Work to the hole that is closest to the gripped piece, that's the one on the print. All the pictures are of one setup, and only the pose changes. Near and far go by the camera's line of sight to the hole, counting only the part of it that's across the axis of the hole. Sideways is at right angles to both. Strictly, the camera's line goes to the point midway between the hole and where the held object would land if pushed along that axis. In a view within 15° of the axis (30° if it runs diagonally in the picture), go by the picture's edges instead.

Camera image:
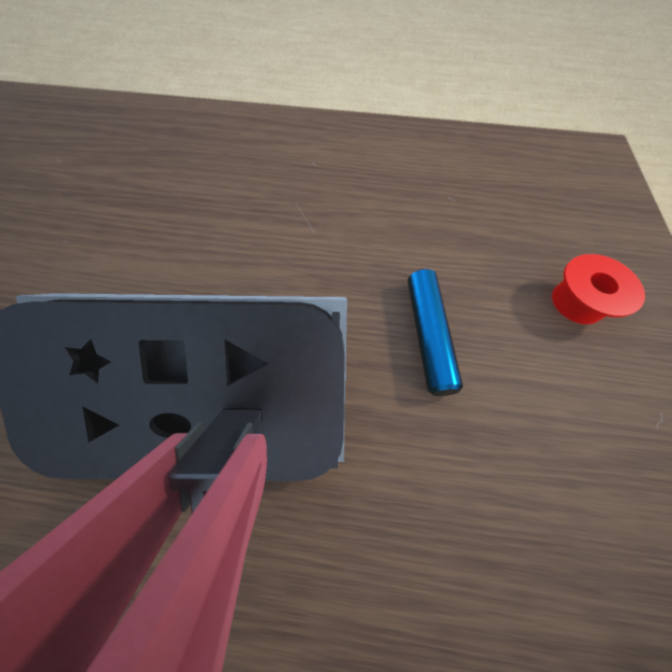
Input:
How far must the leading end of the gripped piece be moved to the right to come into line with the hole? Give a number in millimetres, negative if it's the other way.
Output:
0.0
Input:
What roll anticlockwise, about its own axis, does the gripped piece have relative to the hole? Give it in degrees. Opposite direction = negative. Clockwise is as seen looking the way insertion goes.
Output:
0
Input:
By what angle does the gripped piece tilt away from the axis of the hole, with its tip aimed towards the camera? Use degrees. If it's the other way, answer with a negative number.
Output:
0
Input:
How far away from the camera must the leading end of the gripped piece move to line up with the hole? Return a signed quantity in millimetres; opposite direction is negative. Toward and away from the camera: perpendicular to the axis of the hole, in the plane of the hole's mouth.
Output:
0.0
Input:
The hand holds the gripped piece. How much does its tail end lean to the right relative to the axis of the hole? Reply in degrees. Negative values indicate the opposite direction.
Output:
0
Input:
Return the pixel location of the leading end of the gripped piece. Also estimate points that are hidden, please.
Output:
(243,426)
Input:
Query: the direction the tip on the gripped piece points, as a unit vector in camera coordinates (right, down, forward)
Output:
[0.00, -0.20, 0.98]

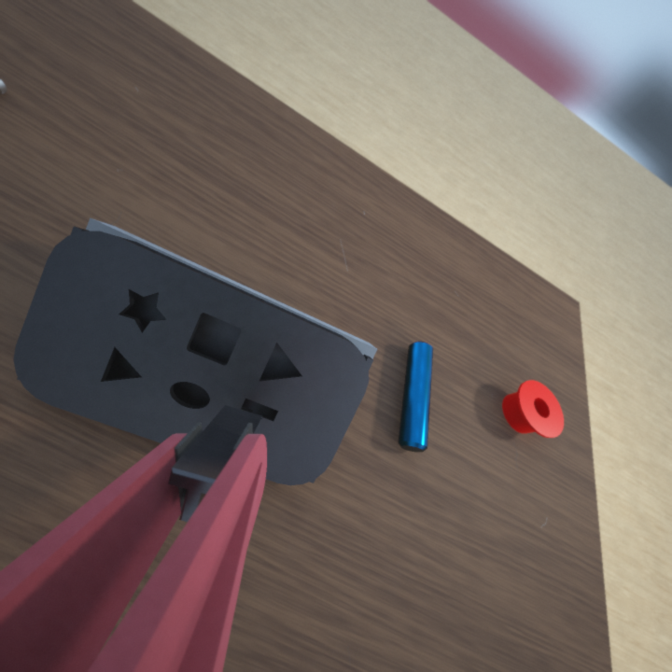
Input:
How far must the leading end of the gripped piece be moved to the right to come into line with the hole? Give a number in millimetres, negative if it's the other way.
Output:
4.8
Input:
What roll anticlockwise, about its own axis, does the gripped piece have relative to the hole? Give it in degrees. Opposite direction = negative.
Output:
8
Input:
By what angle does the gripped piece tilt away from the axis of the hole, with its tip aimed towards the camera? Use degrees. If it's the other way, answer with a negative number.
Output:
5
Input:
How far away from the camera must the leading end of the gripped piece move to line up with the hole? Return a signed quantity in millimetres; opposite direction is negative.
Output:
0.8
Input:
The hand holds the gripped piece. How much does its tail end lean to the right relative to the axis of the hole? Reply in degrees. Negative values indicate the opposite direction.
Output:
-6
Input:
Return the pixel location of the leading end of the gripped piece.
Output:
(239,426)
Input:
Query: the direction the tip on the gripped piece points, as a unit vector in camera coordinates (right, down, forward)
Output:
[0.00, -0.20, 0.98]

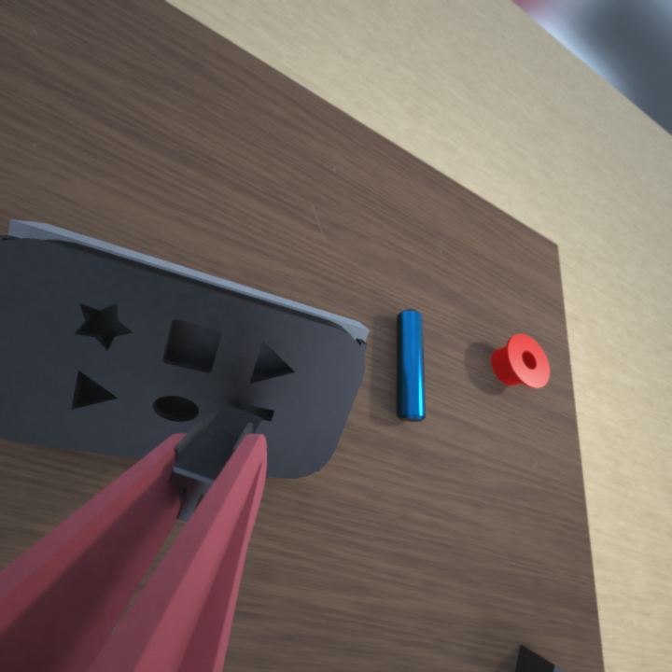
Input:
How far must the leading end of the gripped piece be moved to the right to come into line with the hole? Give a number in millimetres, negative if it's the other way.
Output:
4.6
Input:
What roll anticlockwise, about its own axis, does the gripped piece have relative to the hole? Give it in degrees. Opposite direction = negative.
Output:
-3
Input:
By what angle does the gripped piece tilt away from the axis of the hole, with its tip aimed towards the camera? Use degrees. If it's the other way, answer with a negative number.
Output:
-2
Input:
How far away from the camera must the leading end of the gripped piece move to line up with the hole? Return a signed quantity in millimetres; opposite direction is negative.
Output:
0.6
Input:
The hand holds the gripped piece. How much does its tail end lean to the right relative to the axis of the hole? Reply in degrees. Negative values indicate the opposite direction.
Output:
-13
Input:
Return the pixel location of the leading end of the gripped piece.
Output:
(238,426)
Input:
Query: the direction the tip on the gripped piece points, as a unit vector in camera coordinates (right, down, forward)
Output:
[0.00, -0.20, 0.98]

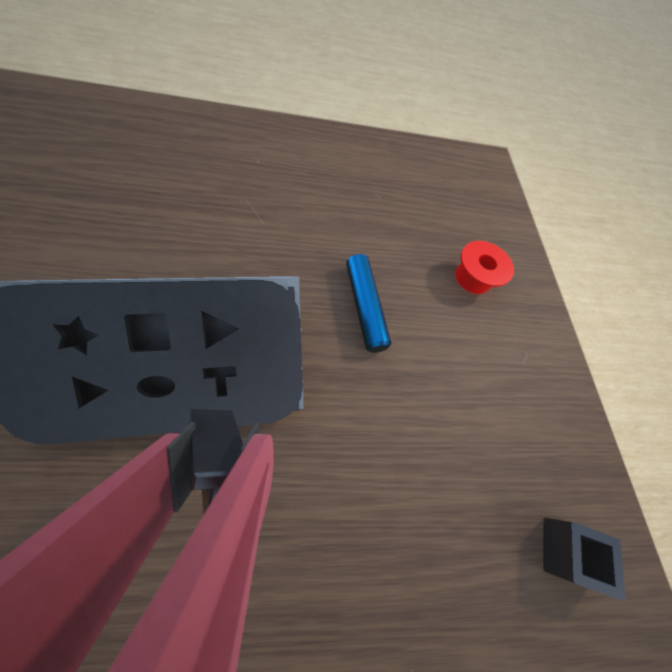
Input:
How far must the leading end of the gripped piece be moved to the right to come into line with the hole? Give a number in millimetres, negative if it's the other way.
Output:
-3.2
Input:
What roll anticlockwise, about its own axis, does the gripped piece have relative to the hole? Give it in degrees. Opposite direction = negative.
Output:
-16
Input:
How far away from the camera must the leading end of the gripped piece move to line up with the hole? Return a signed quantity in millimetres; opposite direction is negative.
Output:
-5.1
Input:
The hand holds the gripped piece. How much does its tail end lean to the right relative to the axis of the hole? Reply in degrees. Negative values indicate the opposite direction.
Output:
15
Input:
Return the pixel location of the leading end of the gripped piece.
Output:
(208,426)
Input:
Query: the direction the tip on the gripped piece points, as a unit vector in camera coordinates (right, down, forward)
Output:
[-0.45, -0.22, 0.87]

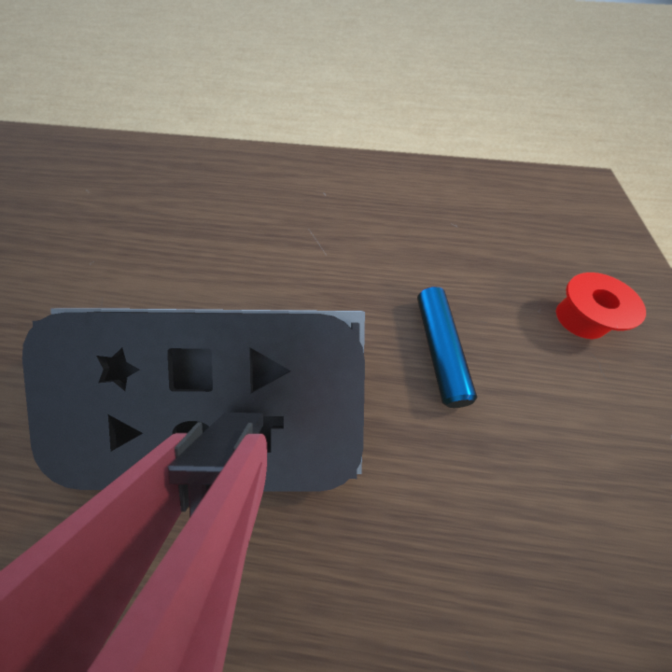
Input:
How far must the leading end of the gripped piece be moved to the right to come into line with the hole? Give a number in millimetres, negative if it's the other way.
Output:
7.4
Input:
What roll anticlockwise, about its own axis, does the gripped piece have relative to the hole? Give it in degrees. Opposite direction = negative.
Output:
0
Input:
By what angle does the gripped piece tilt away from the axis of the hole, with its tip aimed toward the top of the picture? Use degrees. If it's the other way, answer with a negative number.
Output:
1
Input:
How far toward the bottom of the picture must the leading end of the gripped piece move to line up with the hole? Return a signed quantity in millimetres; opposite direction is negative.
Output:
2.3
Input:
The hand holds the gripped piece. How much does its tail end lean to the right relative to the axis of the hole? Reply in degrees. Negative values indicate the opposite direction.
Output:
-1
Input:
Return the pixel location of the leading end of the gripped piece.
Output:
(244,430)
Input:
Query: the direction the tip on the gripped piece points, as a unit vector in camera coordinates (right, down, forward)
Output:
[0.02, -0.11, 0.99]
